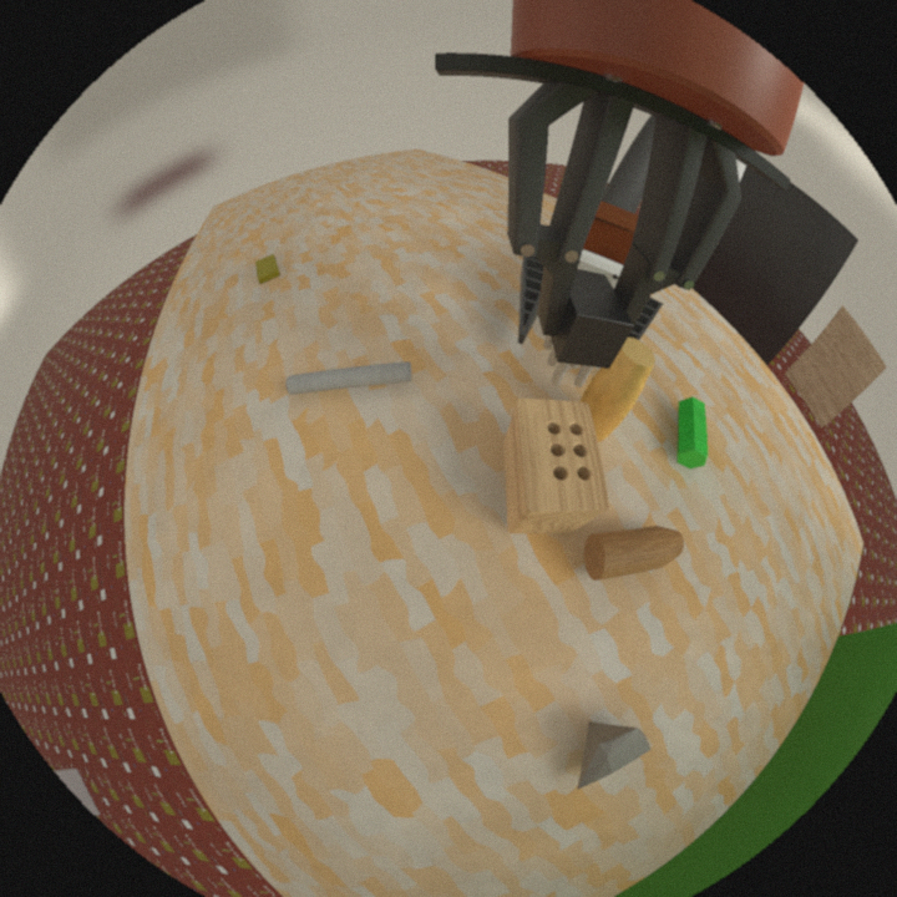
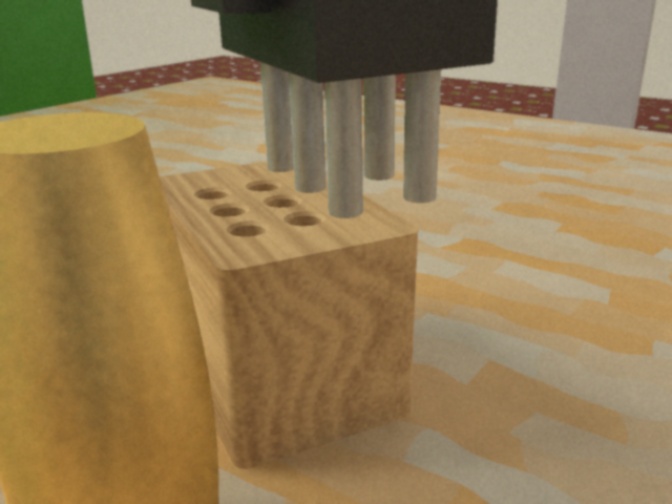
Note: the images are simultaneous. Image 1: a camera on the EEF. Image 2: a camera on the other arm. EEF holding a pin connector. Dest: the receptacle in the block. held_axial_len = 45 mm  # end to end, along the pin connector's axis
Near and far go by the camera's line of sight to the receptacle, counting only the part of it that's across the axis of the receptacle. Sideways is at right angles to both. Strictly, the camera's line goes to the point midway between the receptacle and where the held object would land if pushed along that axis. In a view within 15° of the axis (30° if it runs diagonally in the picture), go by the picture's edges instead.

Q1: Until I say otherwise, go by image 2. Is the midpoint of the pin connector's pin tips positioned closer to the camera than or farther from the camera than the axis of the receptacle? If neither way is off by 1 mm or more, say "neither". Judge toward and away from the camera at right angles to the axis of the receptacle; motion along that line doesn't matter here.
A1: Closer

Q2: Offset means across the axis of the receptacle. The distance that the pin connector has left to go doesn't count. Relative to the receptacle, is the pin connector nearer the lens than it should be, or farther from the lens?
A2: Nearer

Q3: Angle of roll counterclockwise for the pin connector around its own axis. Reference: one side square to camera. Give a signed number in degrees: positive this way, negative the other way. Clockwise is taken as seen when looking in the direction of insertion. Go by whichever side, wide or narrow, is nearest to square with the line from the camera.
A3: 26.2

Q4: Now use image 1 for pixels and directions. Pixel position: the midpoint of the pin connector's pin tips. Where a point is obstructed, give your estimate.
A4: x=562, y=364

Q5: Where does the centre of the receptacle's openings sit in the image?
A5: x=569, y=449

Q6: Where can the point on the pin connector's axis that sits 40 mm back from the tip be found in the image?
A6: x=589, y=301

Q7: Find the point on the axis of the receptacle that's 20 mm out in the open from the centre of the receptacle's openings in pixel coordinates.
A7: x=584, y=427

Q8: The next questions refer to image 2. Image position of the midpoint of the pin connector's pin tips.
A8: x=345, y=181

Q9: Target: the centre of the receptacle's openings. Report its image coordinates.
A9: x=256, y=205

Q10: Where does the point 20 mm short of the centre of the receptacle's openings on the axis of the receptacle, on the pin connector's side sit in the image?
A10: x=250, y=111

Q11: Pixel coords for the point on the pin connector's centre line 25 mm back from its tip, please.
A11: x=342, y=12

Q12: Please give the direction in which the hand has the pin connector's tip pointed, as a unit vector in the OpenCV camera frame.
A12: [0.03, 0.91, 0.41]

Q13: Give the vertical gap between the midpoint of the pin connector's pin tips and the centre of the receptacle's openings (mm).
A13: 16.3 mm

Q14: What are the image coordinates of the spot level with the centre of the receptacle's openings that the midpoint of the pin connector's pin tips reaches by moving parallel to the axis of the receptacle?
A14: x=346, y=275

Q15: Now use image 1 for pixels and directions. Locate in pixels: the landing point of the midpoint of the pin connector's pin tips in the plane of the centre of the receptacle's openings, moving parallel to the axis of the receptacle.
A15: x=553, y=384

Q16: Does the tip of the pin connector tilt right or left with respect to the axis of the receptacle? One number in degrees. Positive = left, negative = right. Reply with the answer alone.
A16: 1.0

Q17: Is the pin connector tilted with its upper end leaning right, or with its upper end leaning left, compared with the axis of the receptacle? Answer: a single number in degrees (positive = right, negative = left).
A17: 1.0
